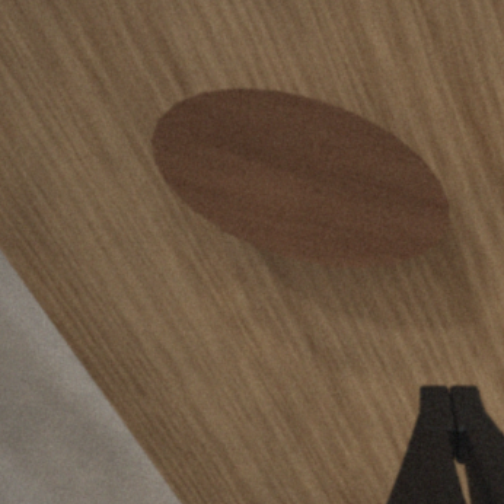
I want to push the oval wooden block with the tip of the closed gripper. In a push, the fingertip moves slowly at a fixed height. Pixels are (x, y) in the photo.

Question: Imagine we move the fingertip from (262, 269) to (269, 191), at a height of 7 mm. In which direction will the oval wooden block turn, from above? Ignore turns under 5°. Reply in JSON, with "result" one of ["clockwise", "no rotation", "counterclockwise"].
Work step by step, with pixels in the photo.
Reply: In the photo, it goes mostly up.
The center of mass is at (312, 183). Projected to the push's height, it's at (317, 182).
The push's line passes left of the center of mass.
Pushing up, left of the center of mass, turns it clockwise.
Answer: {"result": "clockwise"}
